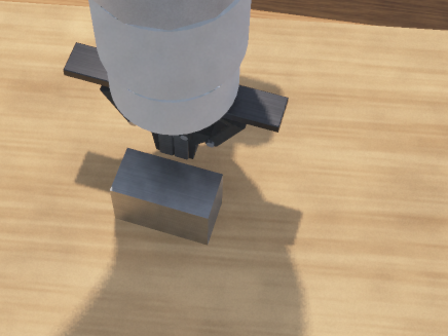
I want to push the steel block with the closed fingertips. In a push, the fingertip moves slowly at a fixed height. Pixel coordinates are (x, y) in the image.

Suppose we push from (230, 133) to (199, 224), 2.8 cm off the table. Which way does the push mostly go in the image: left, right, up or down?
down

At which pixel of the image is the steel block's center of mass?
(167, 196)

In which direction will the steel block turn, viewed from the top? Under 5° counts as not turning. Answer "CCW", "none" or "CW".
CW
